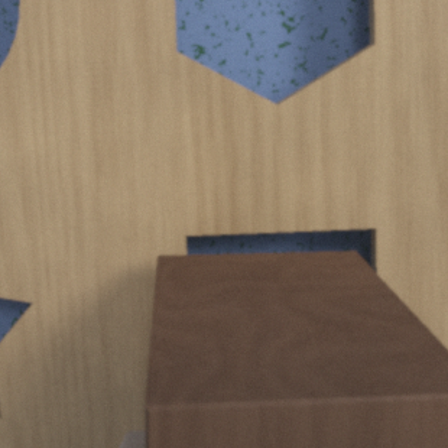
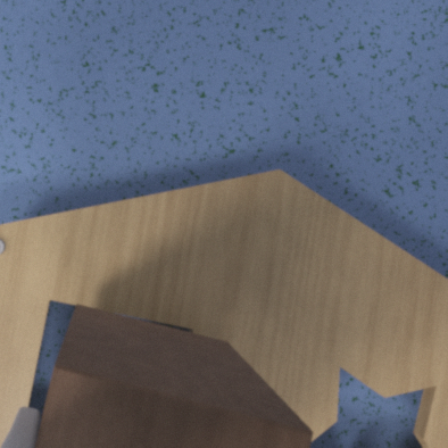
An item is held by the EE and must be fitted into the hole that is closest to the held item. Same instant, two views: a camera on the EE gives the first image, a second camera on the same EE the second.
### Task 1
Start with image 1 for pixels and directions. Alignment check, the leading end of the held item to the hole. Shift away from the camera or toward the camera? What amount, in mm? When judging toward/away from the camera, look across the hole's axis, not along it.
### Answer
0 mm

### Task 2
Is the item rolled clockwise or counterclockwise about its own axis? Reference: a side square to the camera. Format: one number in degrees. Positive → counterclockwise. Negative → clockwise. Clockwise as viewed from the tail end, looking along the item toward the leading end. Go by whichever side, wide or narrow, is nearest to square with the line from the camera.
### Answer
-15.6

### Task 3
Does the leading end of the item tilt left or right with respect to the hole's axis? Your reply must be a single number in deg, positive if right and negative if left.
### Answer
-3.0

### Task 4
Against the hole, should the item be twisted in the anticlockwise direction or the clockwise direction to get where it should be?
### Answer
anticlockwise

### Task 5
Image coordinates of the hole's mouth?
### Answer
(283, 324)

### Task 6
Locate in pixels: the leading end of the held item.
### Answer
(256, 348)

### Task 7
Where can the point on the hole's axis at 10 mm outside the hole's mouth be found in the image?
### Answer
(288, 341)

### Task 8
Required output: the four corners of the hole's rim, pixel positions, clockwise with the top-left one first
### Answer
(185, 235), (376, 228), (379, 410), (192, 419)

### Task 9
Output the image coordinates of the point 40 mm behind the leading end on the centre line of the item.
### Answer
(284, 444)

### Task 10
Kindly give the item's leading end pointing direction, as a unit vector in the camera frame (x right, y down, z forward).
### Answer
[-0.07, -0.07, 0.99]

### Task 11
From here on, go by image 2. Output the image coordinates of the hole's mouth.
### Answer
(107, 388)

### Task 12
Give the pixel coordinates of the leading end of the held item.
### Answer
(134, 399)

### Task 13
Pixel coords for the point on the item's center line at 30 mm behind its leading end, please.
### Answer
(139, 440)

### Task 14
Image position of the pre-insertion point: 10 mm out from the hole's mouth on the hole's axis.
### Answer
(108, 399)

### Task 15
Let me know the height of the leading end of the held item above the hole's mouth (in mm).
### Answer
10 mm

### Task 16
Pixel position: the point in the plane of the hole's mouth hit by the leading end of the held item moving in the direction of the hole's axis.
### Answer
(131, 388)

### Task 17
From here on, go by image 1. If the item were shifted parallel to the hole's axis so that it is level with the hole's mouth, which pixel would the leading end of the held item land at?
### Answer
(254, 332)

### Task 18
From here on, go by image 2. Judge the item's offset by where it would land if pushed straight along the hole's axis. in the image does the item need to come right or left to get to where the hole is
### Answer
left

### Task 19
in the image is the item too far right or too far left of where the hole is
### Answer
too far right

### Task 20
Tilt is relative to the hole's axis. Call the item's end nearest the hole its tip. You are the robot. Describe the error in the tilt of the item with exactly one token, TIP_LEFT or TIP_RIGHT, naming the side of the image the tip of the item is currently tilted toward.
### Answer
TIP_RIGHT

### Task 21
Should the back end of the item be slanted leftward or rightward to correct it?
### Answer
It should be slanted rightward.
